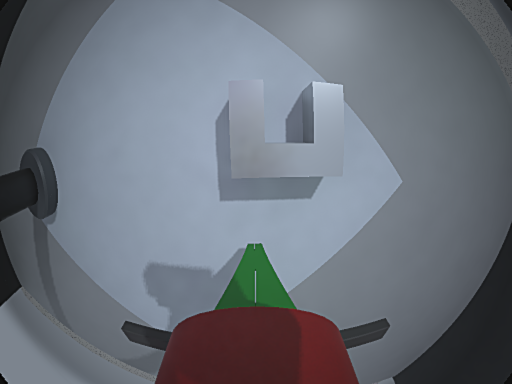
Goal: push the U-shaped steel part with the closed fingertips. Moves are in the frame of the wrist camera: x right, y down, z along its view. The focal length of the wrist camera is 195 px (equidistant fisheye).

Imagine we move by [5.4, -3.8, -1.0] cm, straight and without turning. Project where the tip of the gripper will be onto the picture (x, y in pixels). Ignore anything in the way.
[330, 195]

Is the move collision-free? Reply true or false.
true
